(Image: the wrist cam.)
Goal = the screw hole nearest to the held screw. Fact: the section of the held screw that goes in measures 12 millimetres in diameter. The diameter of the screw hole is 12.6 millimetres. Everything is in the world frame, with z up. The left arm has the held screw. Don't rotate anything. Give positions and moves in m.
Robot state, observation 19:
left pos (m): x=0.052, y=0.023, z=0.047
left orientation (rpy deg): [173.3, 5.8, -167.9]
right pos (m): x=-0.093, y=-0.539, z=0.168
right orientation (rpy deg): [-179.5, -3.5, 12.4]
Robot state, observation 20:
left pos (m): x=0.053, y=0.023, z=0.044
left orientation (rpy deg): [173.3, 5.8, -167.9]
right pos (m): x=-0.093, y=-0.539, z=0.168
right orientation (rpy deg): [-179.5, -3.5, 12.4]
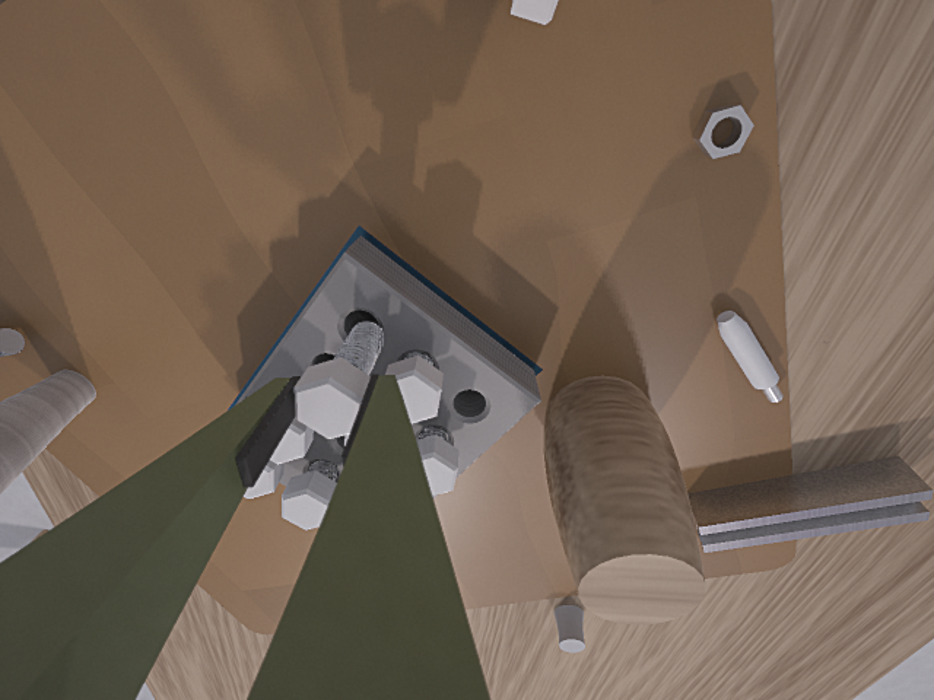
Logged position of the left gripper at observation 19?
x=0.052, y=0.023, z=0.047

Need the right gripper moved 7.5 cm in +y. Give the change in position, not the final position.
x=0.000, y=0.075, z=0.000

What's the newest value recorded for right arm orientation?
[-179.5, -3.5, 12.4]
